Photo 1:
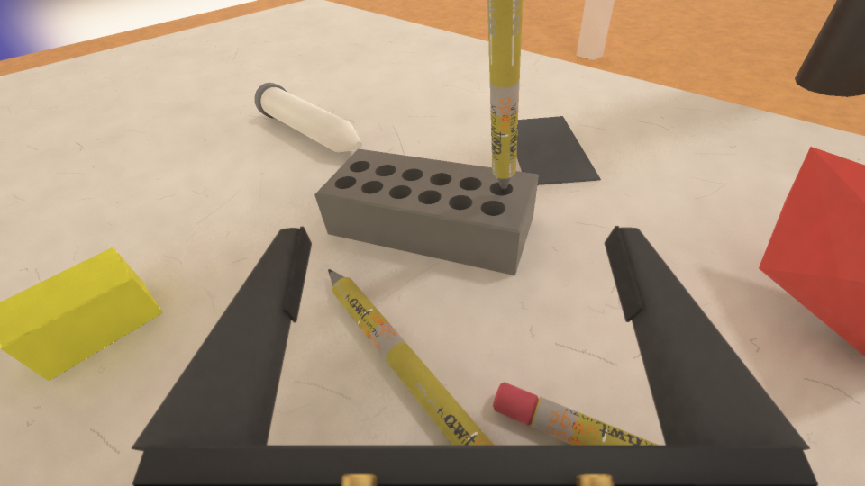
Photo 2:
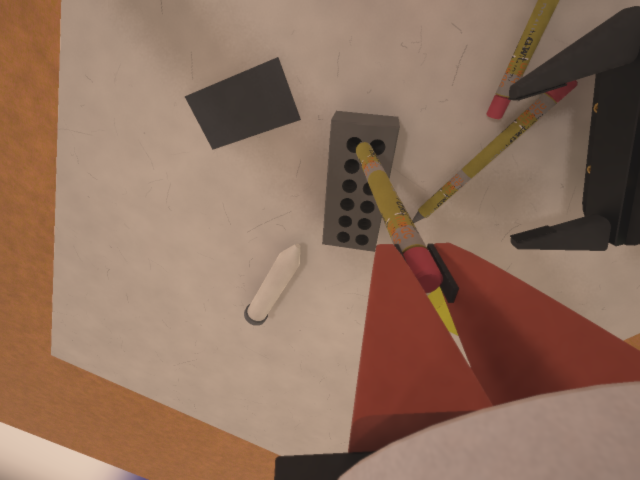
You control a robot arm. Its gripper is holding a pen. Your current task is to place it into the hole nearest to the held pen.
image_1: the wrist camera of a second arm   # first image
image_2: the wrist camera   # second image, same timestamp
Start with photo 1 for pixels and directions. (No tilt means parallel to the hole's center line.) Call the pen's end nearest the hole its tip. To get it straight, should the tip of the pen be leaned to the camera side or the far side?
Lean it 12° to the camera side.
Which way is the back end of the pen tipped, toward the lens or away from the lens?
Toward the lens
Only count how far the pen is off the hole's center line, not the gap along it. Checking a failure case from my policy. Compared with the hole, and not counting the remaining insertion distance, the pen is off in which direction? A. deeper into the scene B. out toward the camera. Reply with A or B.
B
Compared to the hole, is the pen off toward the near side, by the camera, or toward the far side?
Toward the near side, 4.3 mm.
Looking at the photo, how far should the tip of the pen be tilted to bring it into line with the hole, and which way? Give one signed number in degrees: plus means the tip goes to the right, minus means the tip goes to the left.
-2°
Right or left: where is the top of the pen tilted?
left
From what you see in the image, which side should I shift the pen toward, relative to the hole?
The left
